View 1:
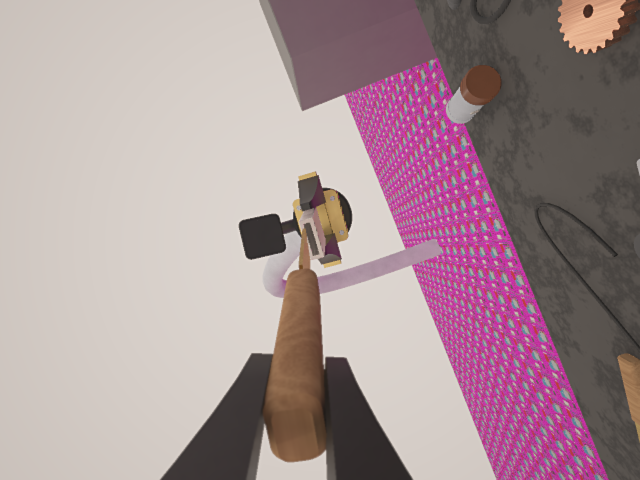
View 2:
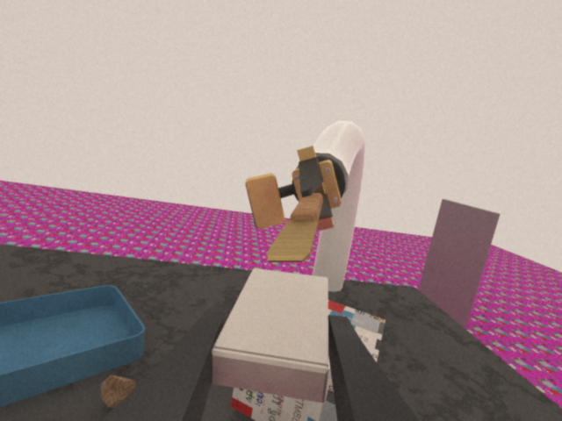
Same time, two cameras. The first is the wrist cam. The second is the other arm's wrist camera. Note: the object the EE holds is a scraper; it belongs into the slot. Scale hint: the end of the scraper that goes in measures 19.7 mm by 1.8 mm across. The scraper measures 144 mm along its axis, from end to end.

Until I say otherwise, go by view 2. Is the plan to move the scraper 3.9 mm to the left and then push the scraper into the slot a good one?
Not yet. That move goes the wrong way. Swing the scraper's back end 2.9° to the left and 2.2° nearer to the camera, pivoting on its tip. Roll it 8.3° anticlockwise, as seen from its back end. Shift the scraper 3.9 mm to the right. Then guide it straight in.
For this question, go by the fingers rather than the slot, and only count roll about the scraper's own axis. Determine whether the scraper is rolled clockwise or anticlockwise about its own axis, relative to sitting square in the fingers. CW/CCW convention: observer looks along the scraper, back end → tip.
Anticlockwise
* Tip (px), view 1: [306, 240]
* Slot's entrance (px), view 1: [311, 239]
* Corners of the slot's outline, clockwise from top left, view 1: [303, 224], [310, 222], [319, 254], [313, 256]
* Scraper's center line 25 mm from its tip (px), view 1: [305, 253]
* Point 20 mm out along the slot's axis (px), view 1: [309, 247]
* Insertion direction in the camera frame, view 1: [0.04, -0.25, 0.97]
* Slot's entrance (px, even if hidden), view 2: [289, 284]
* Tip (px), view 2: [285, 261]
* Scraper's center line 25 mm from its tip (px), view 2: [293, 242]
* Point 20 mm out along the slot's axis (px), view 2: [294, 261]
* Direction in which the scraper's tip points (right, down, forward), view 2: [-0.18, 0.22, -0.96]
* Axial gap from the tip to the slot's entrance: 16.9 mm
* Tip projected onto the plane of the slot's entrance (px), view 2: [279, 280]
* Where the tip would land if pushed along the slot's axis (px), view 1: [308, 234]
